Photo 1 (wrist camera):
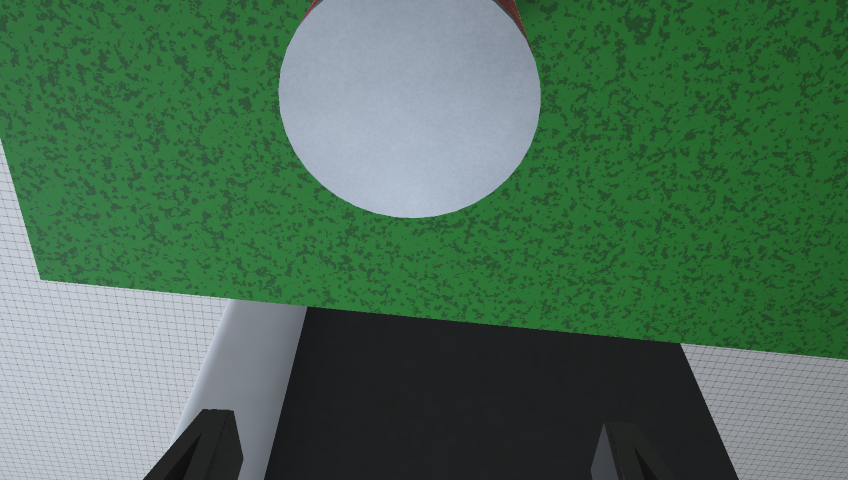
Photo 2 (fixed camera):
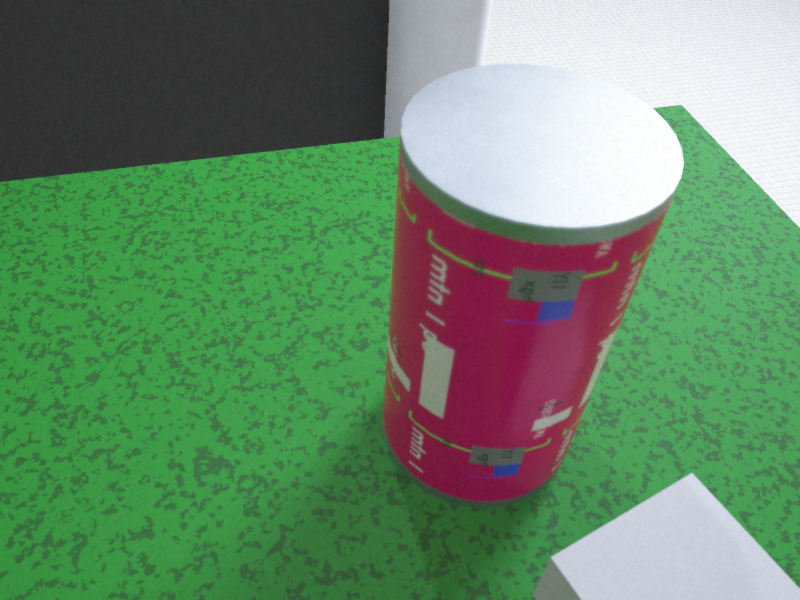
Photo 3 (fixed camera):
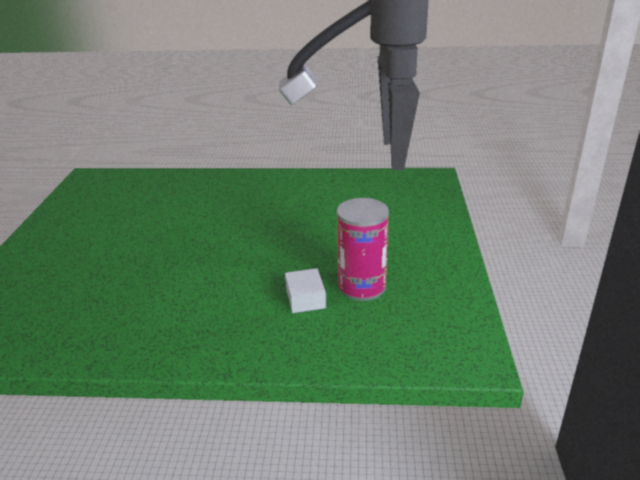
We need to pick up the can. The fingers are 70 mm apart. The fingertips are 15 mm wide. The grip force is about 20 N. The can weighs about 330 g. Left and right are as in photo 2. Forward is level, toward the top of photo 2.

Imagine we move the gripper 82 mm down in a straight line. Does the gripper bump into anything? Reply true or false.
false
